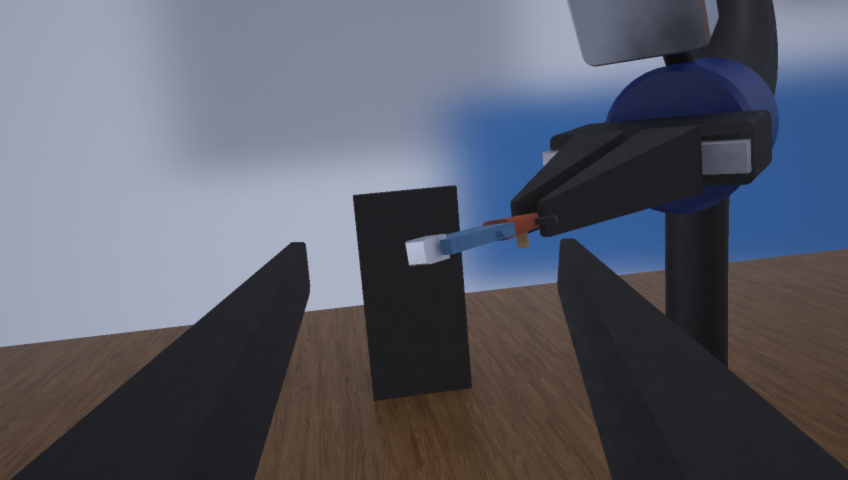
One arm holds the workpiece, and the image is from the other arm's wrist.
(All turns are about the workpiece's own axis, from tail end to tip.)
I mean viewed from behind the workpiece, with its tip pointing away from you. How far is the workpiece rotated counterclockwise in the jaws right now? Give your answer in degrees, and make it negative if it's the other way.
-7
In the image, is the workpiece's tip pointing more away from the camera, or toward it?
Toward
